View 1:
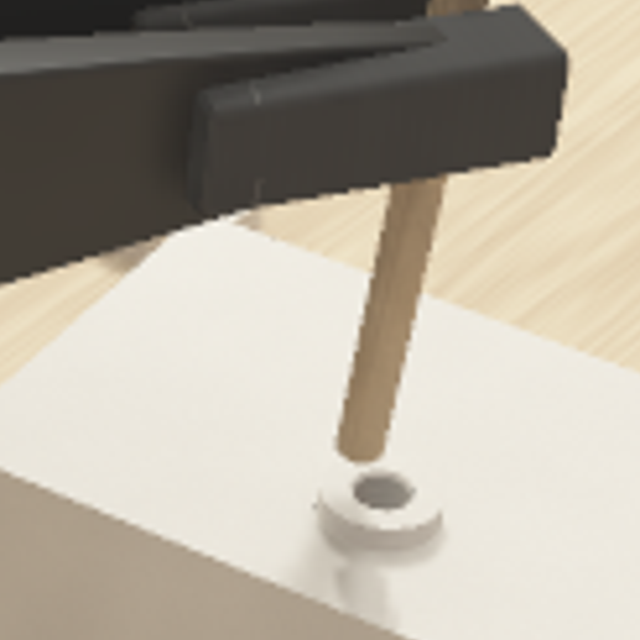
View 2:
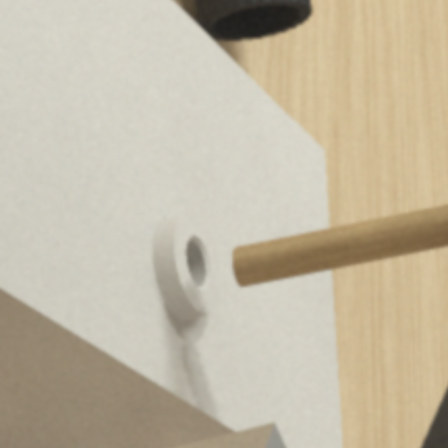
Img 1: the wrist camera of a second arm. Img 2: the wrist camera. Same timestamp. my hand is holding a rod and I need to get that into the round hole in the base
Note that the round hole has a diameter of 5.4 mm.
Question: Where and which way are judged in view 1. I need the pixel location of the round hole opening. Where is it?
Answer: [382, 490]
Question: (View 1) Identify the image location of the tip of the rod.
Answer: [359, 447]
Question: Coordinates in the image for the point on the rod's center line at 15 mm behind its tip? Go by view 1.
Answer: [389, 315]
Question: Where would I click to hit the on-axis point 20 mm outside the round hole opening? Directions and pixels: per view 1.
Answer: [409, 307]
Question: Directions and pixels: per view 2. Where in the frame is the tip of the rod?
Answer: [239, 267]
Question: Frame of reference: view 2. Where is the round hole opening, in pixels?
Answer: [198, 262]
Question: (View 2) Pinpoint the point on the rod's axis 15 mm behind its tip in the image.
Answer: [370, 240]
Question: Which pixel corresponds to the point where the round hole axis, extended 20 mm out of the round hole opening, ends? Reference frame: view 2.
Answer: [365, 218]
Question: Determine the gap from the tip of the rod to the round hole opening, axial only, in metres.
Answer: 0.006
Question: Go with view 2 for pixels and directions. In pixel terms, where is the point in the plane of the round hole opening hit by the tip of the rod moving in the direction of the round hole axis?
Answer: [191, 279]
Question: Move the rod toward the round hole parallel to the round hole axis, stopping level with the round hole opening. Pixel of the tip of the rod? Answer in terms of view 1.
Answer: [352, 497]
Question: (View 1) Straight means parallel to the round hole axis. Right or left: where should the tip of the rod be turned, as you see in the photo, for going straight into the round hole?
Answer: right
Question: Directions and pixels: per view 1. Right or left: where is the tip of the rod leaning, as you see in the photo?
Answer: left
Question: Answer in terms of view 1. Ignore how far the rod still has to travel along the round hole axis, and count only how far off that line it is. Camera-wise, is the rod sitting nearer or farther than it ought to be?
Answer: nearer
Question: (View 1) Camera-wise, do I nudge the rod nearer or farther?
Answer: farther
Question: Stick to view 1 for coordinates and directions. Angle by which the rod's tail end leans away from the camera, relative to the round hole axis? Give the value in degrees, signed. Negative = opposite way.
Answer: -3.2
